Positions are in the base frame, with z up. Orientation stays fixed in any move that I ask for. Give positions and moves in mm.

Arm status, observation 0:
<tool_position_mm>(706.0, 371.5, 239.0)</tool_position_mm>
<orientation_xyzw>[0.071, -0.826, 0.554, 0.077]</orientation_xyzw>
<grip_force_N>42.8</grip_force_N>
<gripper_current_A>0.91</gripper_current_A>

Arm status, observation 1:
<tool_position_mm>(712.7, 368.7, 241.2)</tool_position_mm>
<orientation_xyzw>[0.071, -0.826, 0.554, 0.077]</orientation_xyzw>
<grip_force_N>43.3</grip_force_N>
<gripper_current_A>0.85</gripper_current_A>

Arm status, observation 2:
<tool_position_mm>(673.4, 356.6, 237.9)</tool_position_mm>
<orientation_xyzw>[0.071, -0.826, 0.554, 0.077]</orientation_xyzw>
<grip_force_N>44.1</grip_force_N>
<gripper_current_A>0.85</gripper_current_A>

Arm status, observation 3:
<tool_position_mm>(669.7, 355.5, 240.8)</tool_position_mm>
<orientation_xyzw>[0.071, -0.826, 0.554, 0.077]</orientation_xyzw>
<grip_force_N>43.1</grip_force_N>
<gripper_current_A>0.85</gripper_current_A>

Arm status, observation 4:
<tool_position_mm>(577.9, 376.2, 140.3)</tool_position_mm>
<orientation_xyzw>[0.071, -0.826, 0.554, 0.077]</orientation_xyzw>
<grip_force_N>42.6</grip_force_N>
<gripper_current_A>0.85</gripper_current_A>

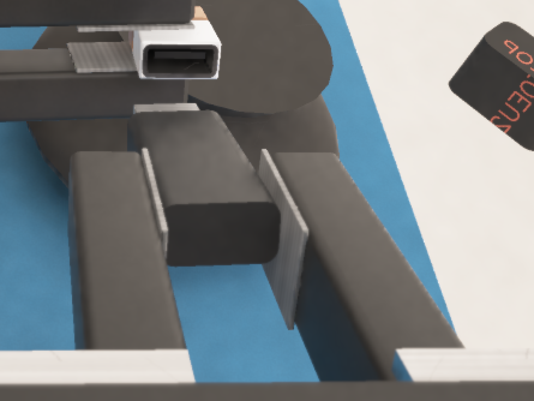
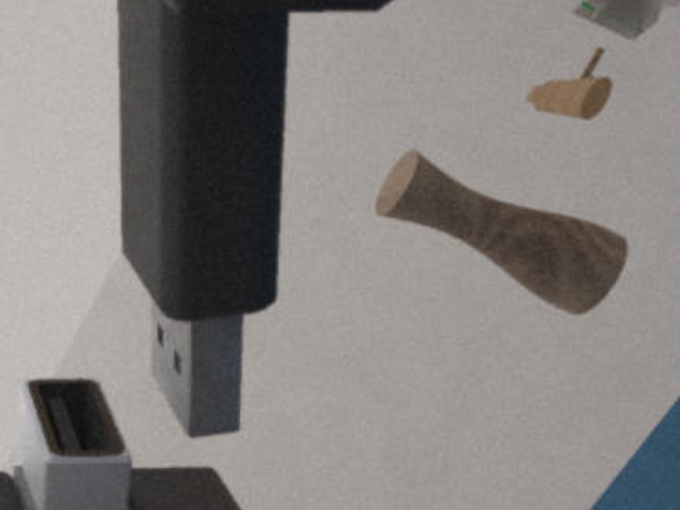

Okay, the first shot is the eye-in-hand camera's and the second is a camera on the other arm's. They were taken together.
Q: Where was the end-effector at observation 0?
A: (706.0, 371.5, 239.0)

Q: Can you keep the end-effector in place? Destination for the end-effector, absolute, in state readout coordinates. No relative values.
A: (577.9, 376.2, 140.3)
